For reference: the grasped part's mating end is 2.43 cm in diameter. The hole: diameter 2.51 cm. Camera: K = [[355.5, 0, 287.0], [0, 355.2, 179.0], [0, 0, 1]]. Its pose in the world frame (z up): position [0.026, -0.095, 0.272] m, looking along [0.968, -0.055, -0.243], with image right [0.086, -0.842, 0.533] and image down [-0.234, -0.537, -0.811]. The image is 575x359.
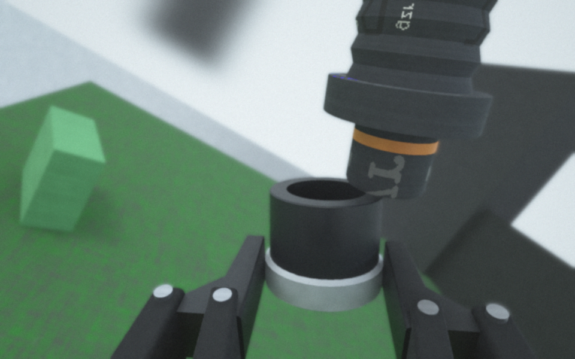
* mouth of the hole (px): [325, 189]
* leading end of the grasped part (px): [383, 183]
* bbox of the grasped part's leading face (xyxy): [346, 170, 421, 199]
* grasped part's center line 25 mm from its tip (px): [401, 103]
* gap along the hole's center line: 2.2 mm
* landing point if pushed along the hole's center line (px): [383, 190]
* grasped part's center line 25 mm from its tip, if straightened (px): [389, 102]

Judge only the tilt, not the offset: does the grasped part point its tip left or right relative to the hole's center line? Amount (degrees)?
7° left

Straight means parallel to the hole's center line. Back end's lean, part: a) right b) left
a

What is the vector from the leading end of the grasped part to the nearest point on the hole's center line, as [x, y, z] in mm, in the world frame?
[-0.4, 15.2, -9.4]

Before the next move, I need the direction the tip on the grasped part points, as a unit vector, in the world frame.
[0.12, -0.42, -0.90]

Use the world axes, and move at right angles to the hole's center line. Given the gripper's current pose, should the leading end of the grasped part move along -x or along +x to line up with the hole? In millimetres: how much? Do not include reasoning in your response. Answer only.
0.4 mm -x

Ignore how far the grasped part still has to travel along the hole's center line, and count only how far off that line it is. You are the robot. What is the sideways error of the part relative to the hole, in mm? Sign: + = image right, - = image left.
+17.7 mm

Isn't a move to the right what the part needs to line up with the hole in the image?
No

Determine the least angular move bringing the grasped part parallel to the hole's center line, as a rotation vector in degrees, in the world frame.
[-6, 6, -4]

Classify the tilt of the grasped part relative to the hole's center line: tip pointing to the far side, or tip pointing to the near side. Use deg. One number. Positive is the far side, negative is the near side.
6

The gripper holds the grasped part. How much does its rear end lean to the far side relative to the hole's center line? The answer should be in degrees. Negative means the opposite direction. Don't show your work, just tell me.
-6
